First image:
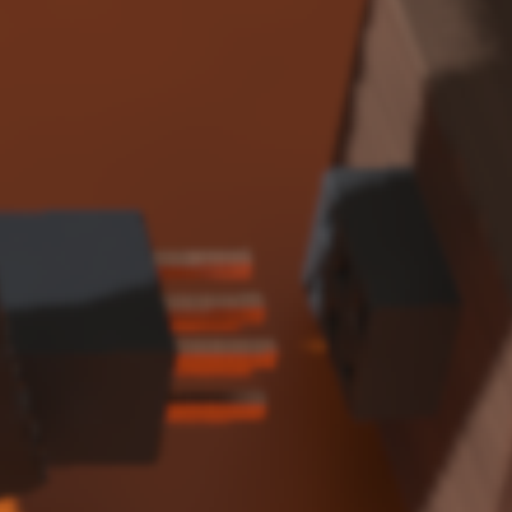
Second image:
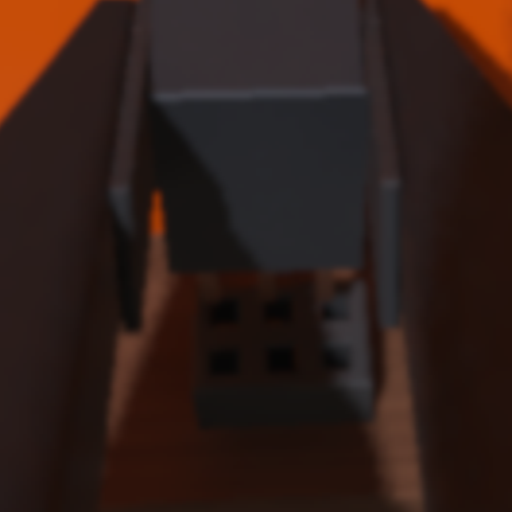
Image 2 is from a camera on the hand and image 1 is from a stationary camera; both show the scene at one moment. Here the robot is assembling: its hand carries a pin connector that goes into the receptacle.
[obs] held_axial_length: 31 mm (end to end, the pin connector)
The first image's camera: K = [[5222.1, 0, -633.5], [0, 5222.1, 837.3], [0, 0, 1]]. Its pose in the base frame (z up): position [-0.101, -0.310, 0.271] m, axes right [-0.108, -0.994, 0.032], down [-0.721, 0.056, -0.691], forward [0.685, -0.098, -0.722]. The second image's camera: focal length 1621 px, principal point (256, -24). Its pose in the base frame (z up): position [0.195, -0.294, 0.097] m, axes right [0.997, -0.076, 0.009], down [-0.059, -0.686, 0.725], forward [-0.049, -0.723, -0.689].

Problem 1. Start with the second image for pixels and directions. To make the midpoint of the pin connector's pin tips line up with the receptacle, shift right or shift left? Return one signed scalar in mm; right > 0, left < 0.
0.5
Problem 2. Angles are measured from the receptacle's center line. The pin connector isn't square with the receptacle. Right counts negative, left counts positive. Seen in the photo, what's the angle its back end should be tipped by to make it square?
3°
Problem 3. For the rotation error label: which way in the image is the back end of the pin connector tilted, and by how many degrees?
Right, 3°
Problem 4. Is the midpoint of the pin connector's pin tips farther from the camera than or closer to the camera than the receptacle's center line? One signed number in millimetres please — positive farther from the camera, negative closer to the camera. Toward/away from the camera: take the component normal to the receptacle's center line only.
3.0
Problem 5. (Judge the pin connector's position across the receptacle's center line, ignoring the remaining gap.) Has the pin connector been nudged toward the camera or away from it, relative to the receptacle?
Away from it
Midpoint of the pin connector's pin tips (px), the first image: (255, 334)
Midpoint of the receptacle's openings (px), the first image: (336, 294)
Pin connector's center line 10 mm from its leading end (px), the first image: (123, 336)
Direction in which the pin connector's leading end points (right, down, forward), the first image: [1.00, -0.02, 0.07]
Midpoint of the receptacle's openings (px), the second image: (279, 333)
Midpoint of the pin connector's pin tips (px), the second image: (266, 269)
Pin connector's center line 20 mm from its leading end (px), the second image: (260, 129)
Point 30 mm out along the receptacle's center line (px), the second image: (254, 126)
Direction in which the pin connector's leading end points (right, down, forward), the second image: [0.03, 0.69, 0.72]
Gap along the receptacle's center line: 5.9 mm
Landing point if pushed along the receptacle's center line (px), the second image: (271, 305)
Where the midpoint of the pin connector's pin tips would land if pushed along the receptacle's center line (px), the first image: (332, 330)
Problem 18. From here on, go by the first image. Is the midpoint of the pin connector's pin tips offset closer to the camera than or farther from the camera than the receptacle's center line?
Farther
